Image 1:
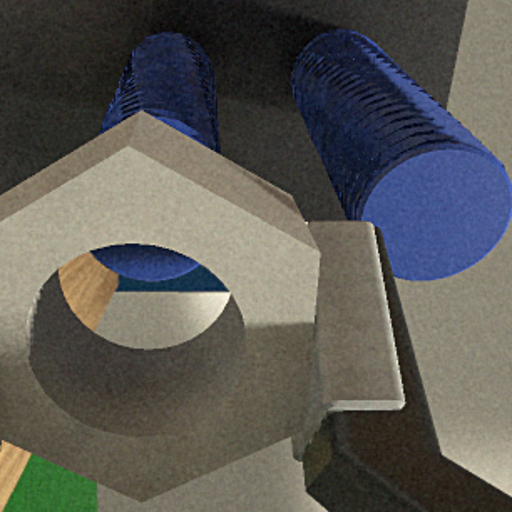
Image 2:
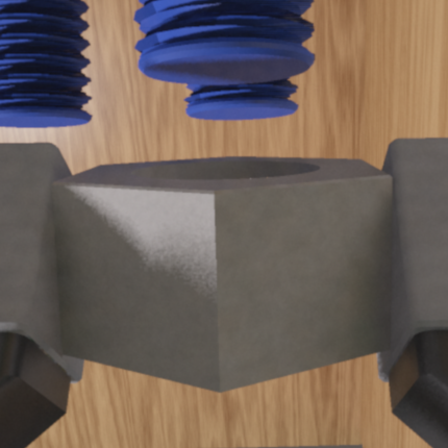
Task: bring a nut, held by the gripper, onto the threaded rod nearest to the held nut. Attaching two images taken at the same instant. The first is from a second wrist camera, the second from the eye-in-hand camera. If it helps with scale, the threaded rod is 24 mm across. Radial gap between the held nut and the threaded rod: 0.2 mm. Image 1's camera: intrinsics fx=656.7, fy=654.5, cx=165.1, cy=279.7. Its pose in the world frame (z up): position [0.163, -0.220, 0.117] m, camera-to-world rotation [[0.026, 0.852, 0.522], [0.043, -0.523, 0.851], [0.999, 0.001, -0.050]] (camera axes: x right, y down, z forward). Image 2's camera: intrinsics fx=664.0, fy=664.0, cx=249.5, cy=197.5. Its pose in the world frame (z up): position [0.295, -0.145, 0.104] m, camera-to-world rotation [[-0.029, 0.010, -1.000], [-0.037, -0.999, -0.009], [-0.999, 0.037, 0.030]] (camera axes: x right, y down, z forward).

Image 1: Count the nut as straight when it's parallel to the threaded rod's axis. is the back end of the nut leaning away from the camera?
no

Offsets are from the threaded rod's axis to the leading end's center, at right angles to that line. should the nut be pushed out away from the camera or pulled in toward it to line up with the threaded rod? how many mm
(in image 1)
pulled in toward the camera, 1.7 mm

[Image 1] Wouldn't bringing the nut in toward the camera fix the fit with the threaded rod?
Yes
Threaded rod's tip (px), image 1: (148, 219)
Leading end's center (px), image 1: (146, 272)
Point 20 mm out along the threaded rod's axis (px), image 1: (138, 289)
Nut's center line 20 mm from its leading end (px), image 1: (136, 344)
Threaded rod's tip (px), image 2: (226, 71)
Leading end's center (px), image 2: (226, 169)
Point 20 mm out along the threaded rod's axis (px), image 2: (232, 223)
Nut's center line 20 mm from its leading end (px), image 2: (230, 318)
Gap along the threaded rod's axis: 12.9 mm
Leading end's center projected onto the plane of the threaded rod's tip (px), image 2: (222, 68)
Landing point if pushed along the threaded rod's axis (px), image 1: (151, 230)
